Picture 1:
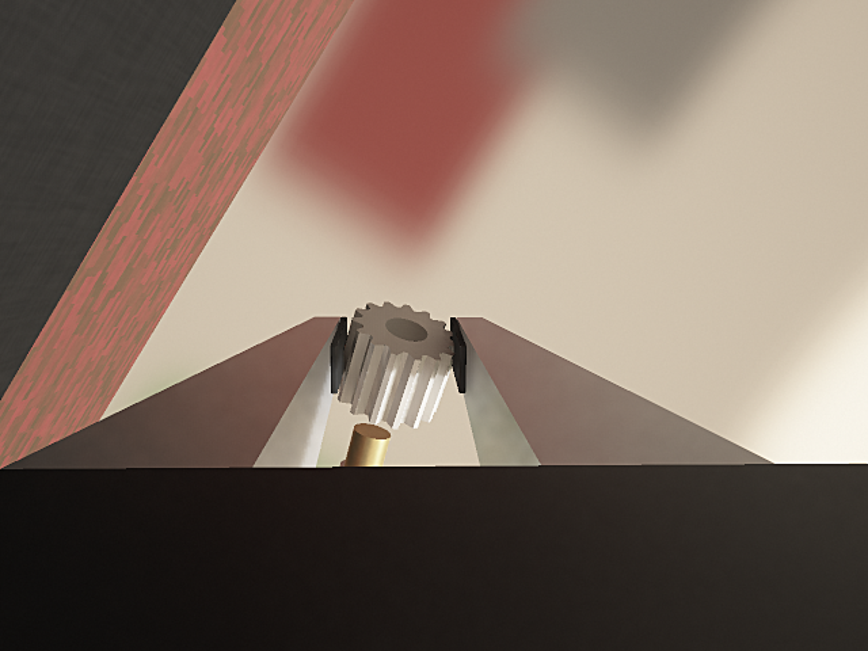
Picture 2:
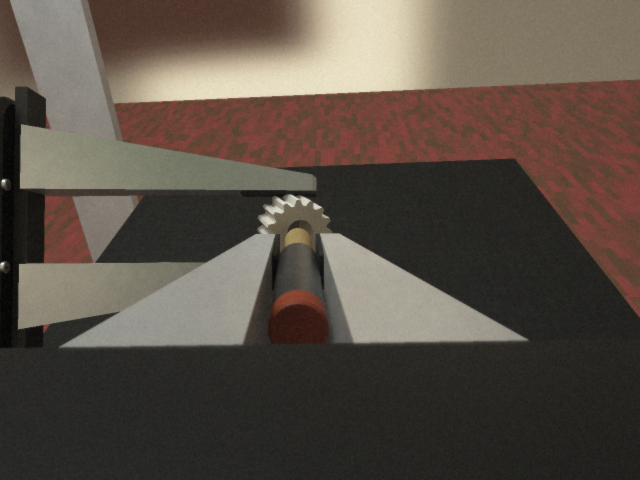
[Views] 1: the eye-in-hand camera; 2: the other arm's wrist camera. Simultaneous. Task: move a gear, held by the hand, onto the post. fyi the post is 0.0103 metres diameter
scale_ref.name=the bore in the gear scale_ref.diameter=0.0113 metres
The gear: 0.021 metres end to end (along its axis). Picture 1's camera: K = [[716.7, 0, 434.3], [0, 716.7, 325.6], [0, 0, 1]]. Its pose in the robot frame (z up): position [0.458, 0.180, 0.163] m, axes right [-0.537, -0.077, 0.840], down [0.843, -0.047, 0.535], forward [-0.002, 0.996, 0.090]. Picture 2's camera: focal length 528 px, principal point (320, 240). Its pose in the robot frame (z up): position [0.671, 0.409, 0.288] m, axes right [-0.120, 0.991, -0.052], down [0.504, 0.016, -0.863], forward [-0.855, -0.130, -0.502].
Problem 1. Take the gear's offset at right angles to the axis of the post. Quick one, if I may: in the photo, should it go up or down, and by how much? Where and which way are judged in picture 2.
Down, 1.0 mm
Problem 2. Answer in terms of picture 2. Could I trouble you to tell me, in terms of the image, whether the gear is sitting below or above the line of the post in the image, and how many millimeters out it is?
Above, 1.0 mm
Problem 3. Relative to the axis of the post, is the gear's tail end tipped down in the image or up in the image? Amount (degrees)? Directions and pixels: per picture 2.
up, 1.4°
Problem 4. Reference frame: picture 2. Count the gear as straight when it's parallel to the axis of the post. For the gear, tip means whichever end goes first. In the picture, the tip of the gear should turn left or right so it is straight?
left
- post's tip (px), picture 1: (372, 431)
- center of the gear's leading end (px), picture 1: (385, 395)
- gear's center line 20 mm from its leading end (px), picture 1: (405, 333)
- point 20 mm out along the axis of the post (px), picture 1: (390, 362)
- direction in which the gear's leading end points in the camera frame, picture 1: [-0.29, 0.85, 0.45]
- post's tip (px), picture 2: (297, 240)
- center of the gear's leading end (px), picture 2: (300, 233)
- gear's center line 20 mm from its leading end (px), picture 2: (288, 223)
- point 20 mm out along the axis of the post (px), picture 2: (297, 230)
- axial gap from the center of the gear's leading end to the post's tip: 10.3 mm
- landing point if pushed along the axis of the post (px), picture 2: (300, 238)
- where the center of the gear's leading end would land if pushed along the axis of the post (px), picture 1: (376, 430)
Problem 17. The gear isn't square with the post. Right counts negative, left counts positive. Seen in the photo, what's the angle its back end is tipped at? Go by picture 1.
-2.2°
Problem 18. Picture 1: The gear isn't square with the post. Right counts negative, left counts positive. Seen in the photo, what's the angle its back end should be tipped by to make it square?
2.2°
